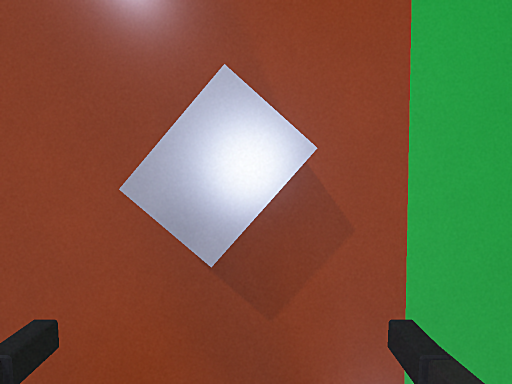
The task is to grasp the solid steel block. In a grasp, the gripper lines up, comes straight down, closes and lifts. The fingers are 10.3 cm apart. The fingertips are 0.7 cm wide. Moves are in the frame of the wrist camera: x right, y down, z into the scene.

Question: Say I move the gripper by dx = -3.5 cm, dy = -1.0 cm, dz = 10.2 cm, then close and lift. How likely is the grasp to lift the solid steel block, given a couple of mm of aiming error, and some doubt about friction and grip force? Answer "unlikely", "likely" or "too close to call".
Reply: unlikely

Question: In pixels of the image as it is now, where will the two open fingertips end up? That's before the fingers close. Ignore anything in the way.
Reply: (108, 243) and (265, 243)
